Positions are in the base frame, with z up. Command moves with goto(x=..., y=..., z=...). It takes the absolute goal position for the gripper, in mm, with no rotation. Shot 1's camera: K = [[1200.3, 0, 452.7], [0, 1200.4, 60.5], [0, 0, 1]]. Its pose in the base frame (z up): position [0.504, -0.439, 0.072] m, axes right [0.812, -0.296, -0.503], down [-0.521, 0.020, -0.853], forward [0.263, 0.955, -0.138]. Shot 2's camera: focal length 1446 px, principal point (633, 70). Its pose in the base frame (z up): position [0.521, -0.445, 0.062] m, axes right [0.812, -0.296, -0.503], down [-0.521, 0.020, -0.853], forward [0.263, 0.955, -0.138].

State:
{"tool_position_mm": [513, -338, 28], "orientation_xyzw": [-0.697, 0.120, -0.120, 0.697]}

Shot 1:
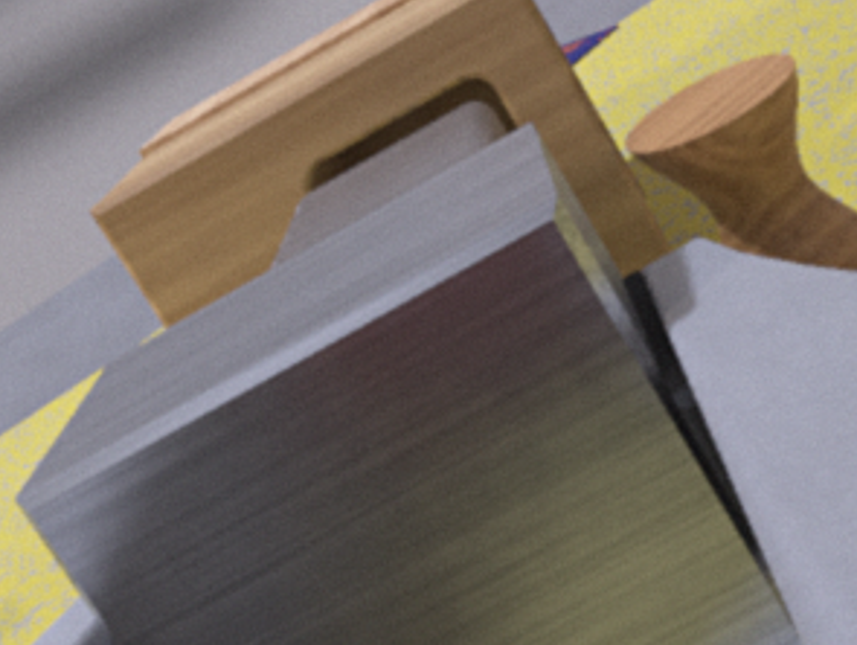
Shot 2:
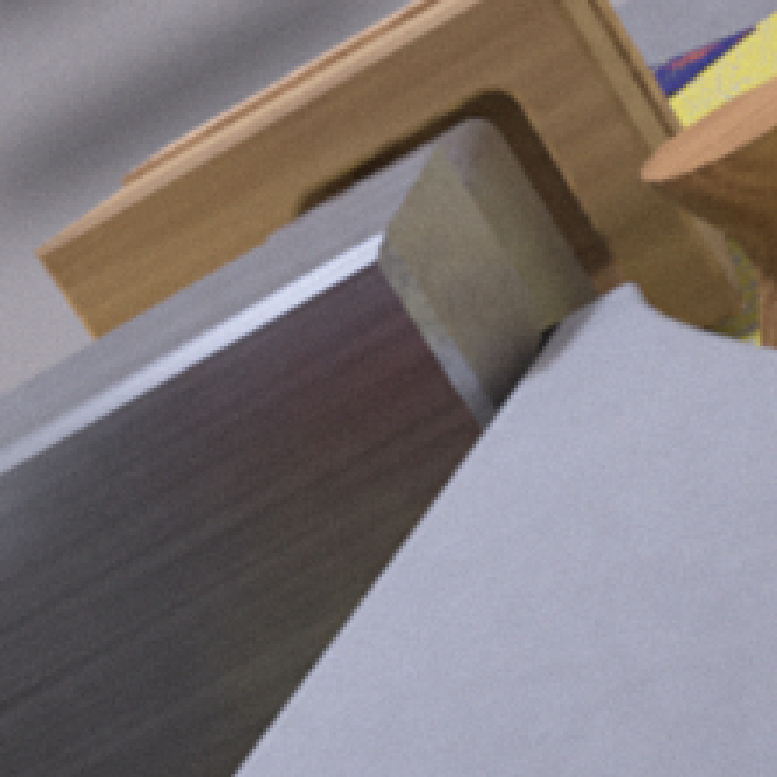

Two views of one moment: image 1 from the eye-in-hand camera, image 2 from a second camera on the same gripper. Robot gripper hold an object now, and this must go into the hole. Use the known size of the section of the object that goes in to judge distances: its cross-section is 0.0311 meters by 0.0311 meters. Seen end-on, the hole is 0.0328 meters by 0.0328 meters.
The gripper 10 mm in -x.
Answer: goto(x=503, y=-338, z=28)

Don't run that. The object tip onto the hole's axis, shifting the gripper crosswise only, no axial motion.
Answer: goto(x=513, y=-338, z=27)
